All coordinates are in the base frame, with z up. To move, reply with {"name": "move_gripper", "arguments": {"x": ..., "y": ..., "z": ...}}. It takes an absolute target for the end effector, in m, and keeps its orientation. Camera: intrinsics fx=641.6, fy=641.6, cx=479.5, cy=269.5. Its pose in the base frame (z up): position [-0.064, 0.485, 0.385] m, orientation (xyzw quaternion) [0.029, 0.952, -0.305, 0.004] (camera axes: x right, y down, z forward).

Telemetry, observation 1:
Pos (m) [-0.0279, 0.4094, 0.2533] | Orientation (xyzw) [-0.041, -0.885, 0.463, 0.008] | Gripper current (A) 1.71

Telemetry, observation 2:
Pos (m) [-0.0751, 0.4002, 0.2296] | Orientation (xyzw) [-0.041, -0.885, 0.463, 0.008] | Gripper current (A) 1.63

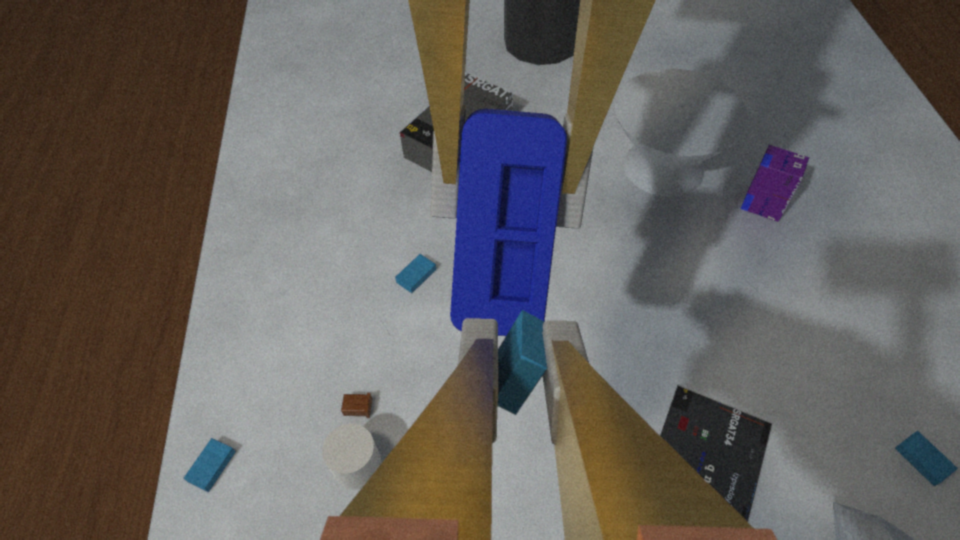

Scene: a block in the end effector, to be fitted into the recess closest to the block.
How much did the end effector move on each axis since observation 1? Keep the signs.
[-0.0472, -0.0092, -0.0237]

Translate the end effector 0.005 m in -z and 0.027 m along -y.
{"name": "move_gripper", "arguments": {"x": -0.0751, "y": 0.3732, "z": 0.2246}}

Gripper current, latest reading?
1.63 A

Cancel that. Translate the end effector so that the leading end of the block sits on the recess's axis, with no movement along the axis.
{"name": "move_gripper", "arguments": {"x": -0.0744, "y": 0.3974, "z": 0.2336}}
